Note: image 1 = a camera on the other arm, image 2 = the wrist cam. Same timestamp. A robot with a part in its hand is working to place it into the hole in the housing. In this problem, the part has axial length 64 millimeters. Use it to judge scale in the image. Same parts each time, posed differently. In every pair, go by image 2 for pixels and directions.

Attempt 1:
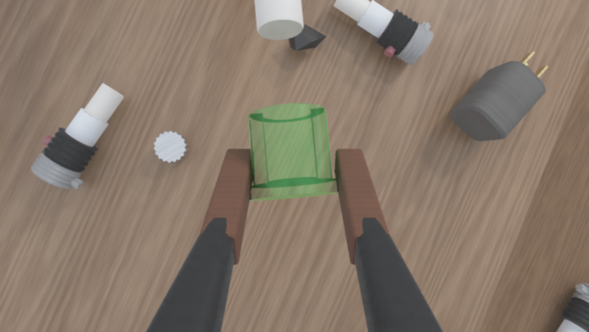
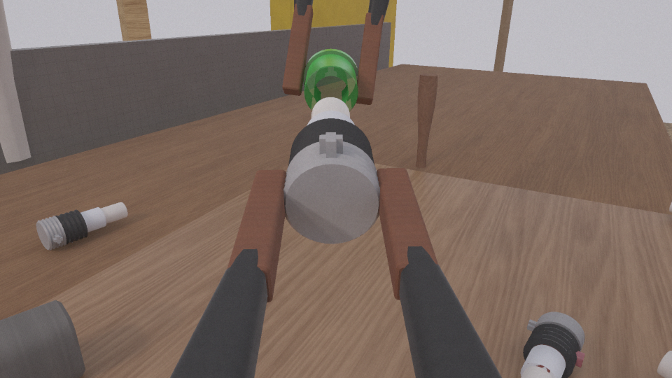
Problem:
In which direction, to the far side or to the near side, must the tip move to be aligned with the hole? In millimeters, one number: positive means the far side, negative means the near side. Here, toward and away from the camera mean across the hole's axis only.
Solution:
-0.1
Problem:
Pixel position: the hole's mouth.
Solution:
(331, 93)
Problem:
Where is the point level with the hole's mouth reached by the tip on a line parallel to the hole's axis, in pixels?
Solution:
(330, 93)

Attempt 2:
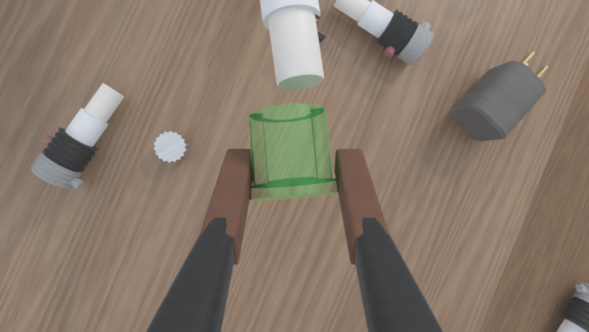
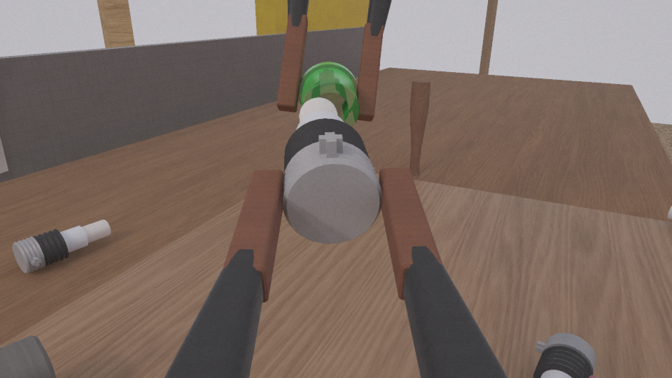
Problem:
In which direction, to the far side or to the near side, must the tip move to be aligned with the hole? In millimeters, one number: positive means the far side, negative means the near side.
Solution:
+1.5
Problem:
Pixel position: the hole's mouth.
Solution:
(330, 110)
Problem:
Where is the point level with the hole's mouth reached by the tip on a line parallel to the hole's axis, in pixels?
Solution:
(318, 107)

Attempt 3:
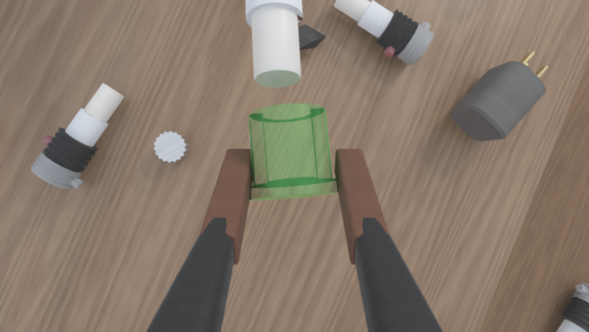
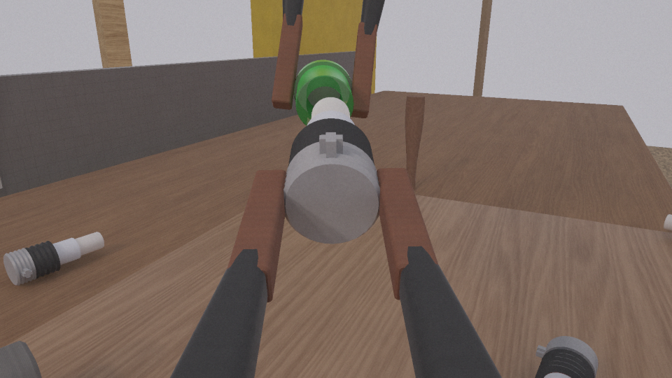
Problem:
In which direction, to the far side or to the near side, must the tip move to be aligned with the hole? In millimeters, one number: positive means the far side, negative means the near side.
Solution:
-1.0
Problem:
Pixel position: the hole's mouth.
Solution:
(324, 104)
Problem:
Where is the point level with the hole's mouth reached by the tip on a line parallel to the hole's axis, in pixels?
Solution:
(329, 106)

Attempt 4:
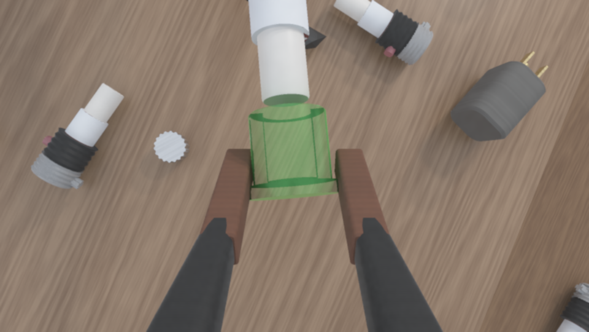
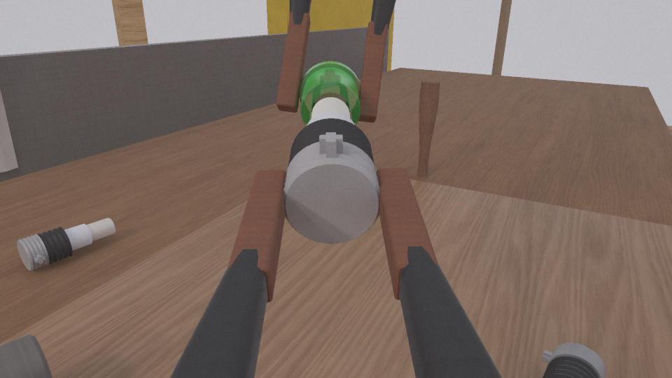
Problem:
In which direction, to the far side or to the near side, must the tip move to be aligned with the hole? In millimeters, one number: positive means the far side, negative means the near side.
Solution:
0.0
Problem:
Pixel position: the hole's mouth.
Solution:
(330, 111)
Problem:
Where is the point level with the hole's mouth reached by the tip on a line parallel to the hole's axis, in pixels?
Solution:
(330, 111)
